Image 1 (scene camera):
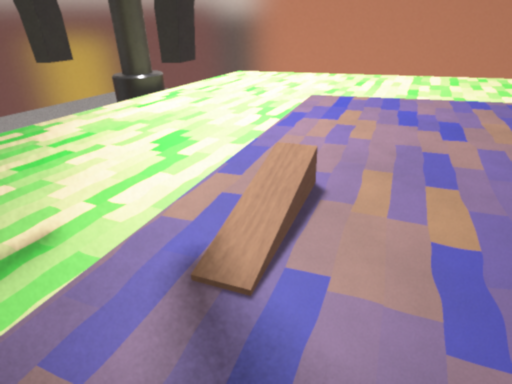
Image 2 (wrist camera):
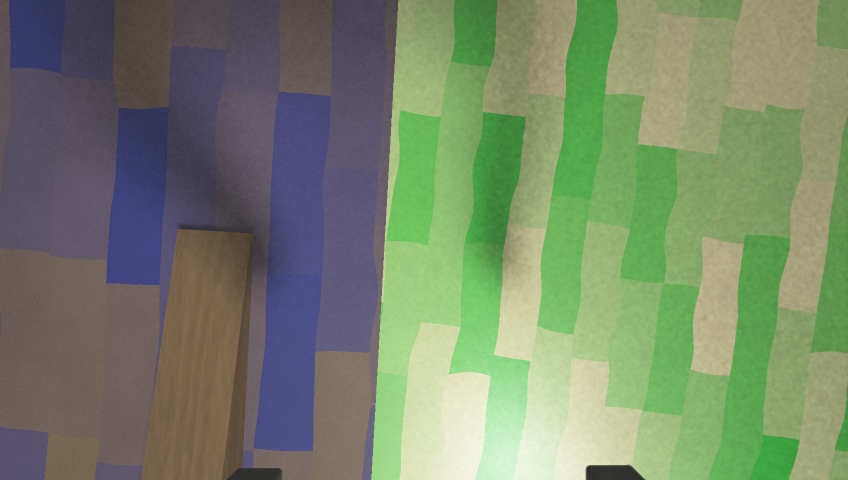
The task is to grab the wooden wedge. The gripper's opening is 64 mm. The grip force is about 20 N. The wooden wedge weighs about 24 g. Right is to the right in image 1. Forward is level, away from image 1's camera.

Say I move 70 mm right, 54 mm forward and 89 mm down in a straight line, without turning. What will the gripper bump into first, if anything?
The wooden wedge
